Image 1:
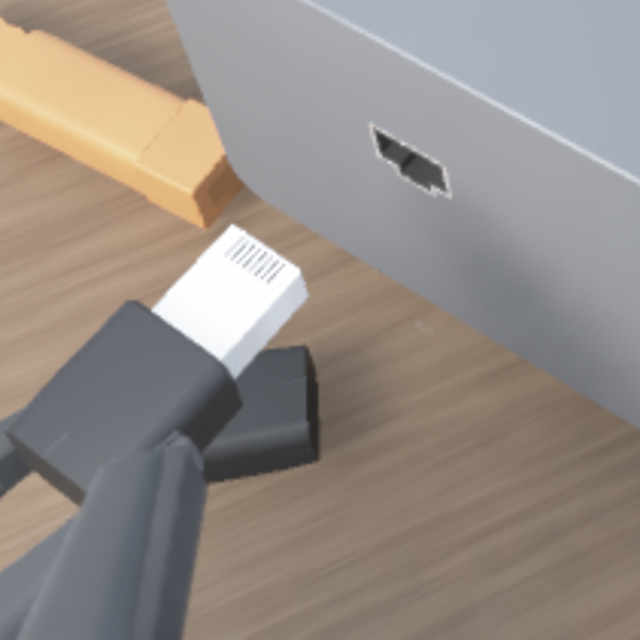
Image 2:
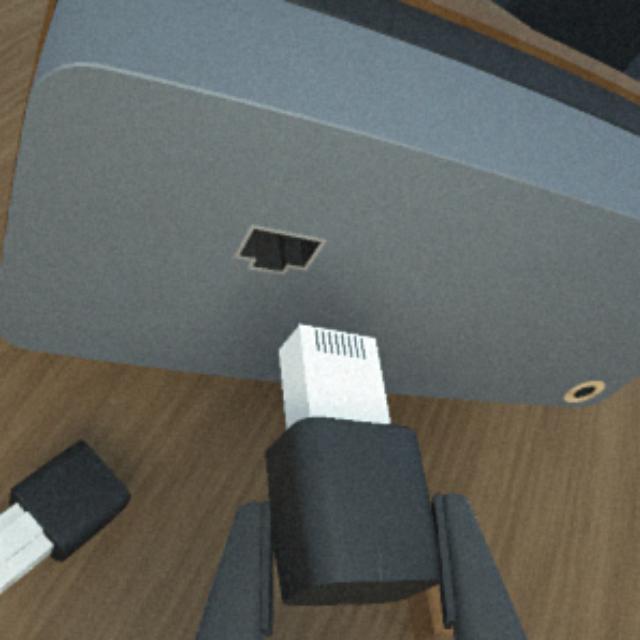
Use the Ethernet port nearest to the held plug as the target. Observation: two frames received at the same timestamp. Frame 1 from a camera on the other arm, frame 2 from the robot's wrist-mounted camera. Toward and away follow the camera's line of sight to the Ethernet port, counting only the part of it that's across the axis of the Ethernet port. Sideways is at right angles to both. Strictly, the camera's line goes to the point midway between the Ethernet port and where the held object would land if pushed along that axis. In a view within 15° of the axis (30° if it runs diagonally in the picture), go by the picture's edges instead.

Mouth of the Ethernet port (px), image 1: [410, 160]
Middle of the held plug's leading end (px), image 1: [271, 259]
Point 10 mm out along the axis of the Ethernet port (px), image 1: [364, 213]
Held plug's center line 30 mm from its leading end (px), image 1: [96, 449]
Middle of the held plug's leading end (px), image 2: [326, 342]
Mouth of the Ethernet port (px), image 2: [280, 248]
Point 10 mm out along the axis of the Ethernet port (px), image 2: [285, 296]
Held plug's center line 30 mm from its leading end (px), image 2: [356, 553]
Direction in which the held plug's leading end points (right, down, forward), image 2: [-0.13, -0.78, 0.61]
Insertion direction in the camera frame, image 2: [-0.15, -0.79, 0.60]
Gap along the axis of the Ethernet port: 25.7 mm
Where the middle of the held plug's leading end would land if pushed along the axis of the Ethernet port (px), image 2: [305, 207]
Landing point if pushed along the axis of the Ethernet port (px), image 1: [398, 116]

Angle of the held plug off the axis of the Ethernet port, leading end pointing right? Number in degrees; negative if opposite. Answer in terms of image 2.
1

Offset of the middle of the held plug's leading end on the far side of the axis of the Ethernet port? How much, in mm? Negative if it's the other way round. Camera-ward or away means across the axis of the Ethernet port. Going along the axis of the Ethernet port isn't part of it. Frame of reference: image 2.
-9.6

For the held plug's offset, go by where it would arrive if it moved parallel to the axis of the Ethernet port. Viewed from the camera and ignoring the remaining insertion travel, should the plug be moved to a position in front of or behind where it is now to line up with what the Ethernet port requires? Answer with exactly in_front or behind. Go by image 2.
behind

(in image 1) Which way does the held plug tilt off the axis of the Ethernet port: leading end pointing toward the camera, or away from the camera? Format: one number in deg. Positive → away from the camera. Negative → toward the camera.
-1

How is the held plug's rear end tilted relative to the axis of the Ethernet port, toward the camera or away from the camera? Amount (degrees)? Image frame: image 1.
Away, 1°
